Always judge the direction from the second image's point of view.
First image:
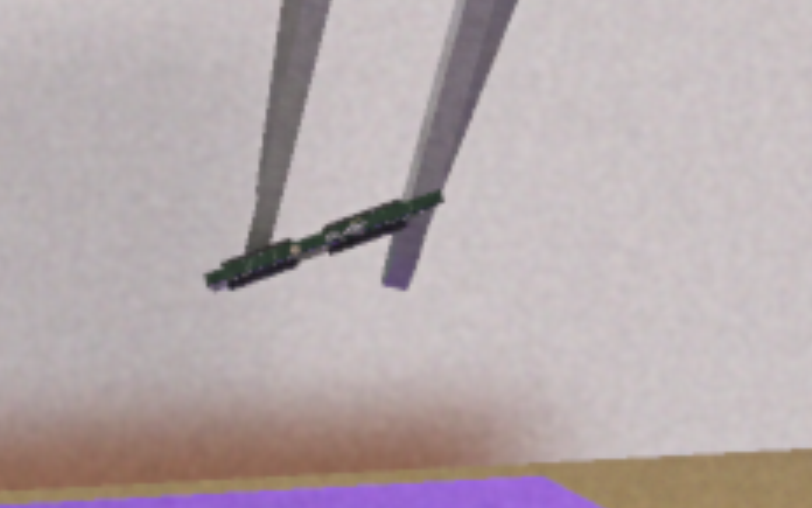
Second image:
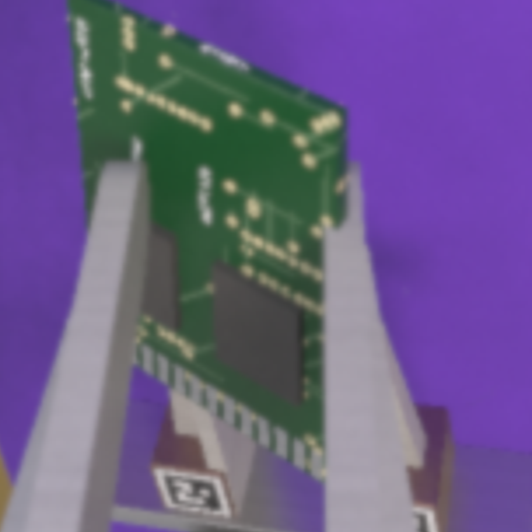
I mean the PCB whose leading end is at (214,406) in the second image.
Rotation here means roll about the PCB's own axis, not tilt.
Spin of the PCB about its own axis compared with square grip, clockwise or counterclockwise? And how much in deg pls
Clockwise, 32°
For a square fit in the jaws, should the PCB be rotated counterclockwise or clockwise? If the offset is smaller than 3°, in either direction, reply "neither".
Counterclockwise
